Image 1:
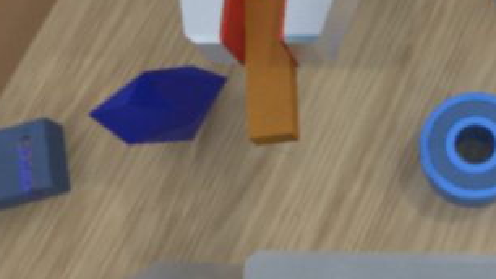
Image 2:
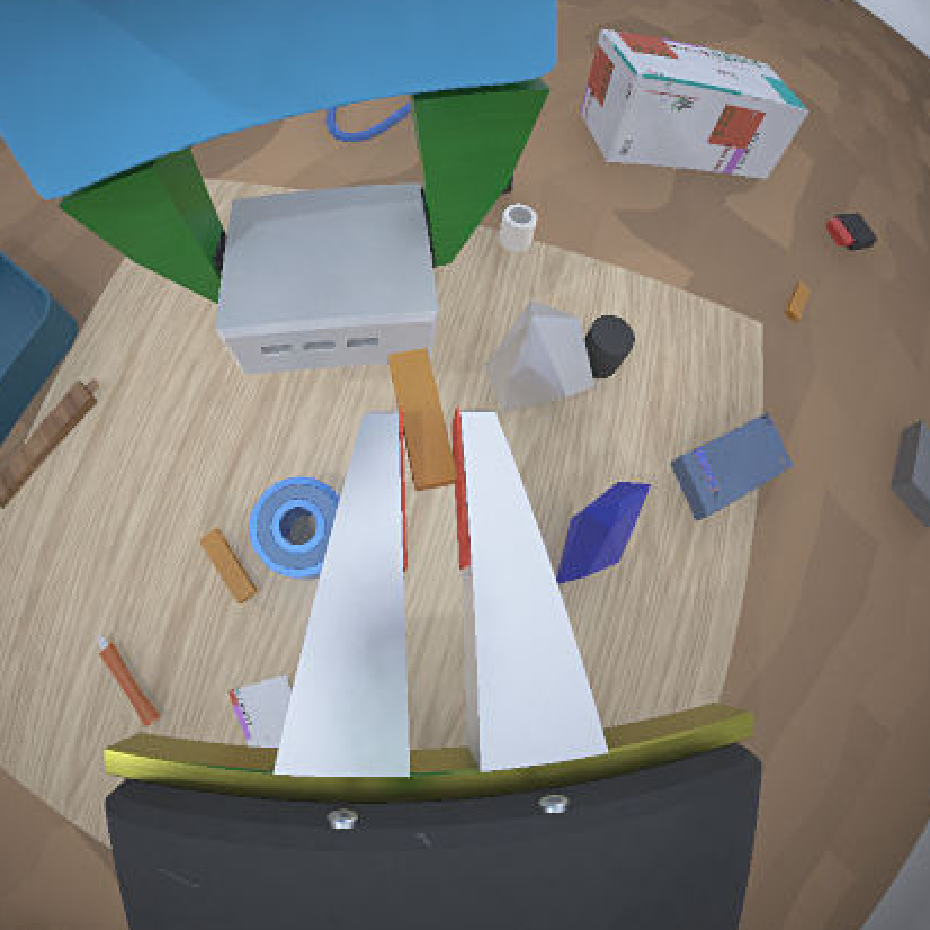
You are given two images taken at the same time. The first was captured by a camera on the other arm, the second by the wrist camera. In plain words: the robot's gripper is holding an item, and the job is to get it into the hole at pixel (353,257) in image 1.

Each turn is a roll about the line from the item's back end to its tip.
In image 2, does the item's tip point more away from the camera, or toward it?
away

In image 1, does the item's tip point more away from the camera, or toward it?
toward
